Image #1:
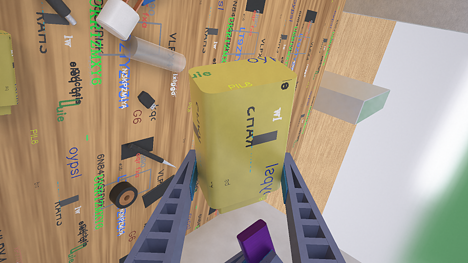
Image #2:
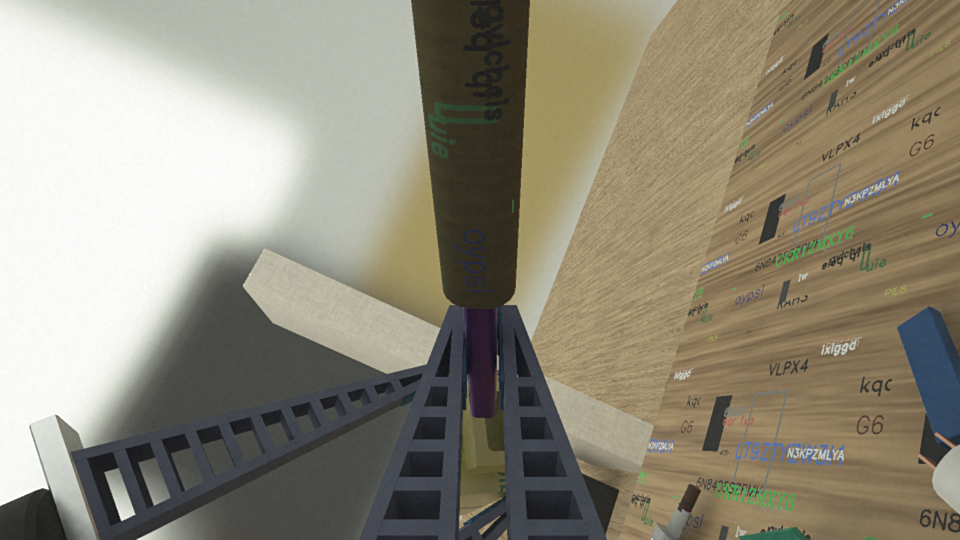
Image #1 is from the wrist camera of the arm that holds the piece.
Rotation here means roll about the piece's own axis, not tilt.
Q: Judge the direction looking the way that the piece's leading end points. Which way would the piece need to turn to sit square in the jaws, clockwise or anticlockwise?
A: Clockwise
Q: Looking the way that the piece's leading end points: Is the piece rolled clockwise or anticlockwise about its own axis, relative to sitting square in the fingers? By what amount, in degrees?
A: Anticlockwise, 24.7°
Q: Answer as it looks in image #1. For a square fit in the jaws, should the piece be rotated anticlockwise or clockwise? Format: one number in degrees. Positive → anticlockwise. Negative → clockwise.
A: -24.7
